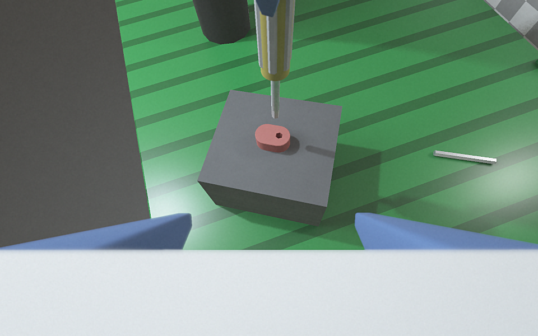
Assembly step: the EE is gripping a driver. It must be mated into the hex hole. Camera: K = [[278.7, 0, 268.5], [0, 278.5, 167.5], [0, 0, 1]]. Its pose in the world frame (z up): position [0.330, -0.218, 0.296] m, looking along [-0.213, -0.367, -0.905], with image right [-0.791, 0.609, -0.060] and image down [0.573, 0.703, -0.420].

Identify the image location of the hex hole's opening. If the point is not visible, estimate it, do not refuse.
(279, 135)
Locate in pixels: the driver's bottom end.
(275, 115)
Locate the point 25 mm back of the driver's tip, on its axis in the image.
(275, 95)
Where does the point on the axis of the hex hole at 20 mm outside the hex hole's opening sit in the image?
(278, 122)
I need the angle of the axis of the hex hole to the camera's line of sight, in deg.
32
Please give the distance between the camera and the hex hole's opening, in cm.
24.4 cm
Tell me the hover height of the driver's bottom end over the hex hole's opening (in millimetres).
25.0
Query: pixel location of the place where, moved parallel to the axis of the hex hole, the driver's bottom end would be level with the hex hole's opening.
(276, 132)
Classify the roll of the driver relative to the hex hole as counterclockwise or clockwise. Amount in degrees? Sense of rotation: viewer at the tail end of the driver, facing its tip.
Unclear from this view: somewhere between 12 degrees clockwise and 28 degrees counterclockwise. I'd look again from closer, or from another side.
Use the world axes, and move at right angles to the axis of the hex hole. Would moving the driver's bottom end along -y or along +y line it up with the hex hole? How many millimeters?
3.6 mm +y
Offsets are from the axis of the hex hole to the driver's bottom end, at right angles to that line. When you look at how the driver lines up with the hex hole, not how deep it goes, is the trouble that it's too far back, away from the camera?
Yes
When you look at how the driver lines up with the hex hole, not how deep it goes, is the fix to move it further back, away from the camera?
No
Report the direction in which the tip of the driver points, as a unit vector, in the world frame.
[0.02, -0.04, -1.00]
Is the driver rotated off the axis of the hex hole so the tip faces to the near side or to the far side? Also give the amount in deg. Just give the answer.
1 degree to the far side
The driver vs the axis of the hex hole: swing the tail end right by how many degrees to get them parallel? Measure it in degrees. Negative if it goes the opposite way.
-2
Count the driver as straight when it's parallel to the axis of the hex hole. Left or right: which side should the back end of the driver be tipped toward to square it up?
Left
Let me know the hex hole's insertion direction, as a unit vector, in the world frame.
[0.00, 0.00, -1.00]
